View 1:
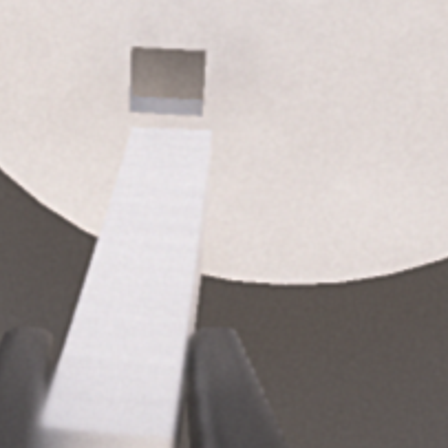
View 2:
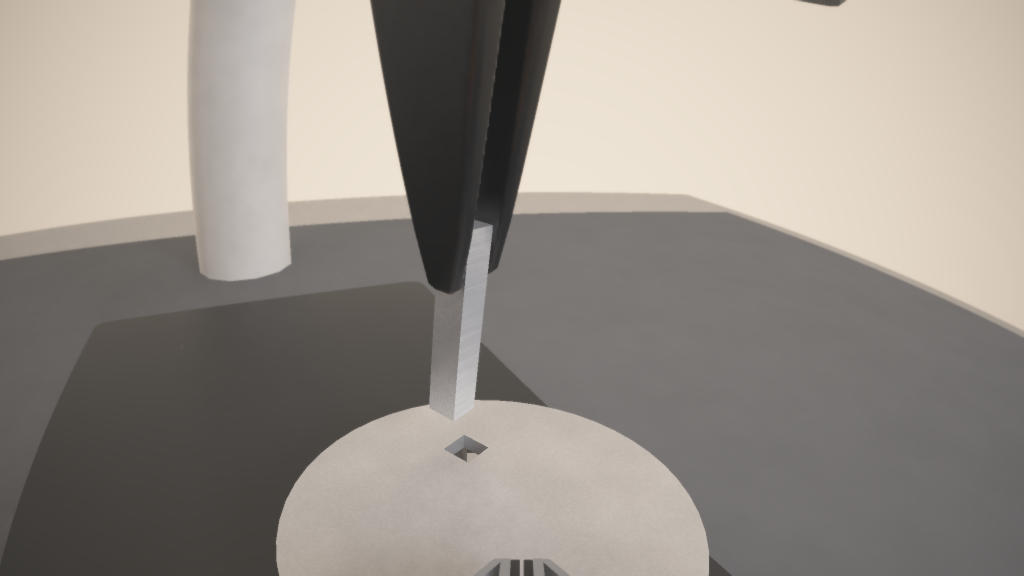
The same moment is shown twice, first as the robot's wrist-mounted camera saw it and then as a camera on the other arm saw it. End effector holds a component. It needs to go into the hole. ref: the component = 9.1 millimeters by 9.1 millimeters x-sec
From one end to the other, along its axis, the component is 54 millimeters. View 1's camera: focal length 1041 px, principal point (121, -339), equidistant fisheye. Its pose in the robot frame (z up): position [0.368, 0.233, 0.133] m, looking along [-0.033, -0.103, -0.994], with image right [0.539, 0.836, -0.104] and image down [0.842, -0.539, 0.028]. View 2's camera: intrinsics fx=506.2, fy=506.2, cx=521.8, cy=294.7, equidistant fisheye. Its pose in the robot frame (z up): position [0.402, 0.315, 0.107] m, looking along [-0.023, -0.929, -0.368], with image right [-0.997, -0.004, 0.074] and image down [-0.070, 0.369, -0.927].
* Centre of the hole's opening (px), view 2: (466, 448)
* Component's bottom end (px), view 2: (451, 407)
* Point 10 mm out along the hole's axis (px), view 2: (466, 421)
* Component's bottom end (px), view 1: (171, 163)
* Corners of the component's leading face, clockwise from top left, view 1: (132, 127), (211, 130), (209, 198), (131, 194)
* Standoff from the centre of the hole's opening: 13.5 mm
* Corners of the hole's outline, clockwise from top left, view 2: (443, 449), (464, 434), (488, 447), (468, 462)
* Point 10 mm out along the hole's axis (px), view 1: (161, 116)
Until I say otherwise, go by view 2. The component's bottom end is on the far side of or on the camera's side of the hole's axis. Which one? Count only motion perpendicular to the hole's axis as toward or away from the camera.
Far side
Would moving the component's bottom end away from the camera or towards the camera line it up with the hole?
Towards
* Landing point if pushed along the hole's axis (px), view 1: (177, 113)
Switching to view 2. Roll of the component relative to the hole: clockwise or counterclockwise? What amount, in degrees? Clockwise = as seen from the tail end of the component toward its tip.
Counterclockwise, 2 degrees
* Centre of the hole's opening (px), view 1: (167, 82)
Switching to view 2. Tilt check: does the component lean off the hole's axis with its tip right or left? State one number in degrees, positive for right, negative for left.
-3
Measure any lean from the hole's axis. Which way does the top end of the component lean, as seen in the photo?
Right
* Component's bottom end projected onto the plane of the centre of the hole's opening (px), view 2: (451, 444)
